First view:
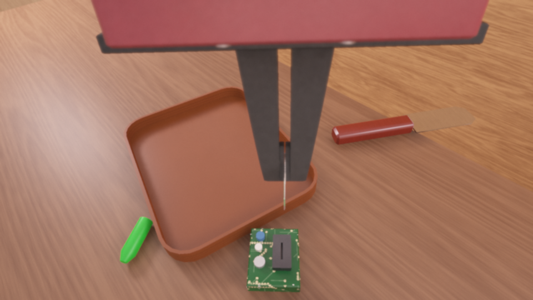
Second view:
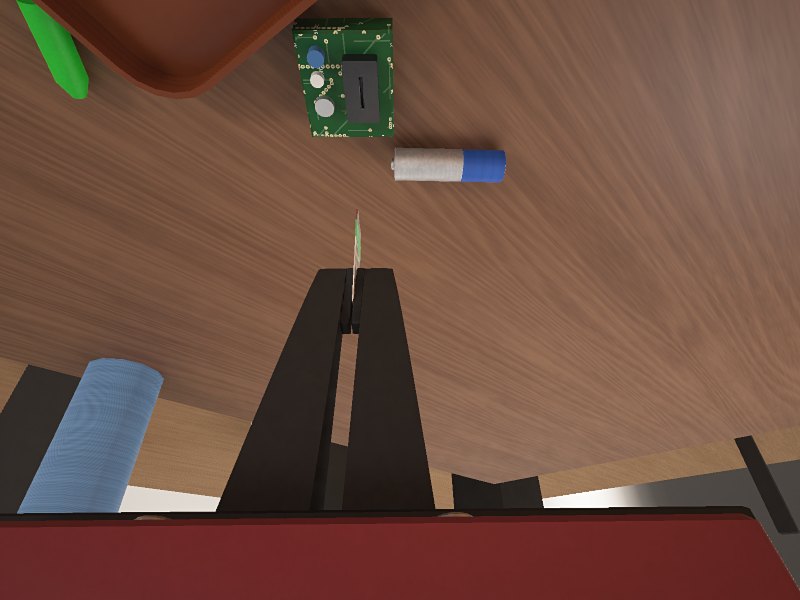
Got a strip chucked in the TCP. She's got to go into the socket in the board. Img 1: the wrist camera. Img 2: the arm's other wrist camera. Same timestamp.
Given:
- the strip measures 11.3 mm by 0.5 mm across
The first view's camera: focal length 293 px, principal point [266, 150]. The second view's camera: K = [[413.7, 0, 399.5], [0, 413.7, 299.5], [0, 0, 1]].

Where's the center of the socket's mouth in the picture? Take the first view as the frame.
[281, 250]
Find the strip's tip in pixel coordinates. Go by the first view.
[284, 200]
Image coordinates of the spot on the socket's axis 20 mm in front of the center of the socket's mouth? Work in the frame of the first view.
[281, 236]
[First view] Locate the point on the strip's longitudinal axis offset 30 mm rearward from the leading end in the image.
[285, 163]
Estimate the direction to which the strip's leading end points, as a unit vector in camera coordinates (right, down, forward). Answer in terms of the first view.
[0.04, 0.65, 0.76]
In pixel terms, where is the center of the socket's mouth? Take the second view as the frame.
[361, 93]
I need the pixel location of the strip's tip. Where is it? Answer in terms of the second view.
[358, 223]
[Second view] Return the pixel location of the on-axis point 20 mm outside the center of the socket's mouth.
[358, 124]
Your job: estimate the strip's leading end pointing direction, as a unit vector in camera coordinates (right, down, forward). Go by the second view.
[-0.02, -0.83, 0.55]
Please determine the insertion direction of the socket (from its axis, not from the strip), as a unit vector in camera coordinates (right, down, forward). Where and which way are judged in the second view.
[-0.01, -0.82, 0.58]
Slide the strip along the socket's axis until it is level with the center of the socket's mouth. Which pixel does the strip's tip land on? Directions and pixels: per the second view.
[367, 100]
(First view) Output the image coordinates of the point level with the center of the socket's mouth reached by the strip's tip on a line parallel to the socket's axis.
[284, 254]
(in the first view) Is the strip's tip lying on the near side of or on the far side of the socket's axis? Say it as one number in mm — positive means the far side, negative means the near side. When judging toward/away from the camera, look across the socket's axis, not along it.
-3
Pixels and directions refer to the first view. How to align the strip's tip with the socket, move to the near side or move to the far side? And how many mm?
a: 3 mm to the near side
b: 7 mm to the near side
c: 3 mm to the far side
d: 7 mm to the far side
c
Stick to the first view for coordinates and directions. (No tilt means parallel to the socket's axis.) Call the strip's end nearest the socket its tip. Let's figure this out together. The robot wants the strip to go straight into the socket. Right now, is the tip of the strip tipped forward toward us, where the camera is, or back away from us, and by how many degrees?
Back away from us, 2.0 degrees.
